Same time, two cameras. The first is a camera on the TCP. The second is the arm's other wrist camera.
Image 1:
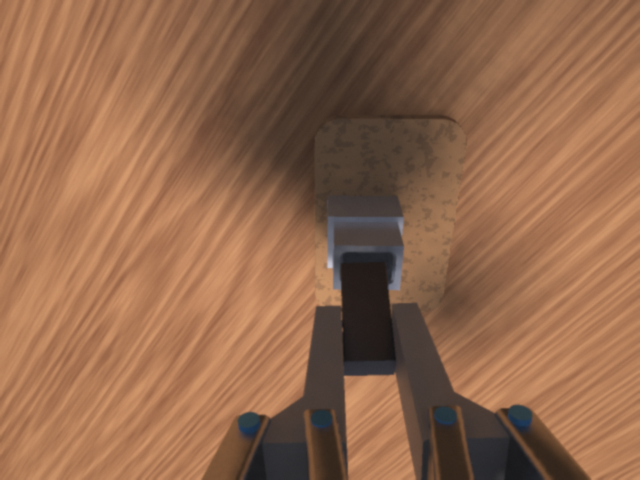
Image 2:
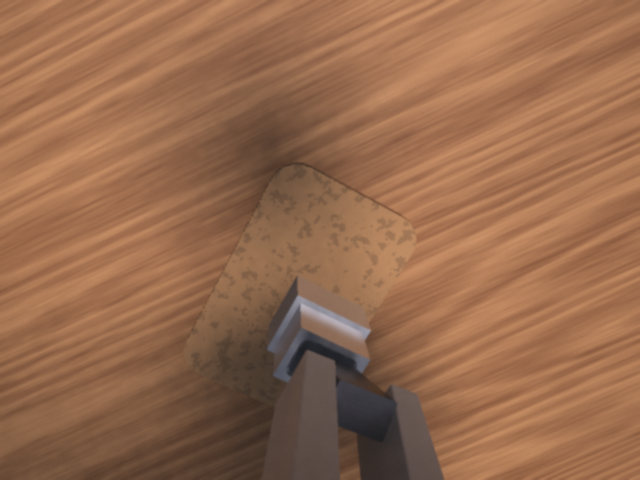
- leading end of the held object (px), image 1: (362, 271)
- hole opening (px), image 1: (367, 268)
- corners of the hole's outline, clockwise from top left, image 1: (342, 253), (394, 253), (391, 282), (341, 282)
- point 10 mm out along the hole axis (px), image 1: (369, 285)
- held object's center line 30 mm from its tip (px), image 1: (368, 352)
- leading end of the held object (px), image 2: (326, 374)
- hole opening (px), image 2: (321, 367)
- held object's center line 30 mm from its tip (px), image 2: (354, 404)
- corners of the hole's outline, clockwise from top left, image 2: (305, 340), (356, 363), (337, 394), (286, 371)
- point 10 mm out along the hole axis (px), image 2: (323, 387)
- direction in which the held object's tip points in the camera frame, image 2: [-0.21, 0.02, 0.98]
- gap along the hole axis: 1.9 mm
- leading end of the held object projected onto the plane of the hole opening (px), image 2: (326, 370)
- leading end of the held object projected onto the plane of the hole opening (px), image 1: (362, 268)
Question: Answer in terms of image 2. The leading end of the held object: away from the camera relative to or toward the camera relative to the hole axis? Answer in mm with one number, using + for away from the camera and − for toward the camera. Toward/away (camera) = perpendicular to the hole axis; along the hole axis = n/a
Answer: +1.1
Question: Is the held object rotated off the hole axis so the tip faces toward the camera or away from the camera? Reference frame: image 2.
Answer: away
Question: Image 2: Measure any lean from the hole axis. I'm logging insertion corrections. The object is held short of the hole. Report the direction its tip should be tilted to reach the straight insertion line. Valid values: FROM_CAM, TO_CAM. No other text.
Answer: TO_CAM
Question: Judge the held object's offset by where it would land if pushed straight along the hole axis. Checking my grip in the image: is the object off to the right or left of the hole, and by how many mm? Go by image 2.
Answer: Right, 1.3 mm
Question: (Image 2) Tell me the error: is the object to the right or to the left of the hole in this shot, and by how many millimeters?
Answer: To the right, 1.3 millimeters
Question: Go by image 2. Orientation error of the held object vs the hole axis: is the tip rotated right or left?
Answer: left
